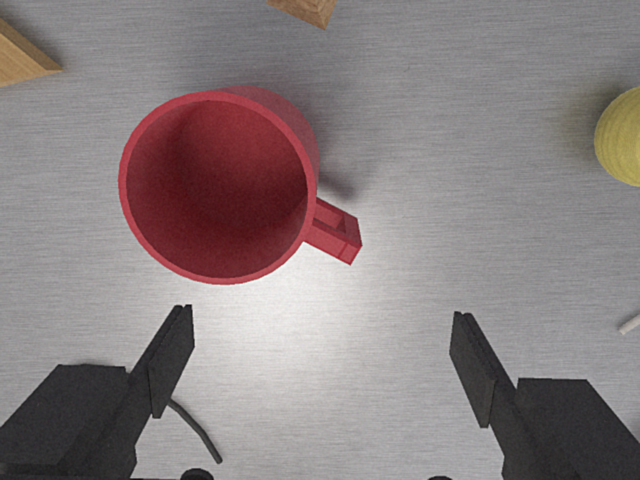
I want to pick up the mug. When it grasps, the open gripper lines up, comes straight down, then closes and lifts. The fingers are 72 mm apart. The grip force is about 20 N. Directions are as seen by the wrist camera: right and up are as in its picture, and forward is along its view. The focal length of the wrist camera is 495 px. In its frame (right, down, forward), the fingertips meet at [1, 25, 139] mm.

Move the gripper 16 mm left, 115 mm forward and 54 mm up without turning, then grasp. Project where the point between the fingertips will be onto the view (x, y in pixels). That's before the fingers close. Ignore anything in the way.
[289, 184]

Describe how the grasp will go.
It's held firmly, and lifts cleanly.

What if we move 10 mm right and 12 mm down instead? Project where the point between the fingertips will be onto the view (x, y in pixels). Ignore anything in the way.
[356, 369]

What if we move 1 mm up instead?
[322, 325]

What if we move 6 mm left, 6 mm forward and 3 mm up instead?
[302, 315]

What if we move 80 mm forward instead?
[321, 296]

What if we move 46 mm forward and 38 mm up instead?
[321, 203]

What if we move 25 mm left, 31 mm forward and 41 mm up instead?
[249, 194]

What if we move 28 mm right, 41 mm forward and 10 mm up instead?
[398, 280]

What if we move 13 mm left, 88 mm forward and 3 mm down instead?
[293, 299]
